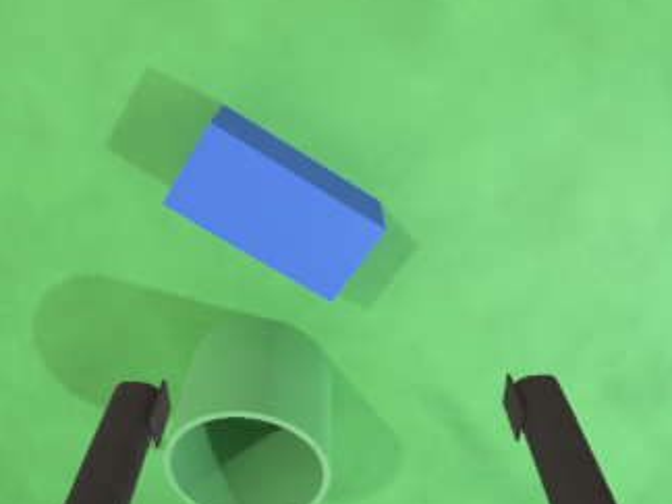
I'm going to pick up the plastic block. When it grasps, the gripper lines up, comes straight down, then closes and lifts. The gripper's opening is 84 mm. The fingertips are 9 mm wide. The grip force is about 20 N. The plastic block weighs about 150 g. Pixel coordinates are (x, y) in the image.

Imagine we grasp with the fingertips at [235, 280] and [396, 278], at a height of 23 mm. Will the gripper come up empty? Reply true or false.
true
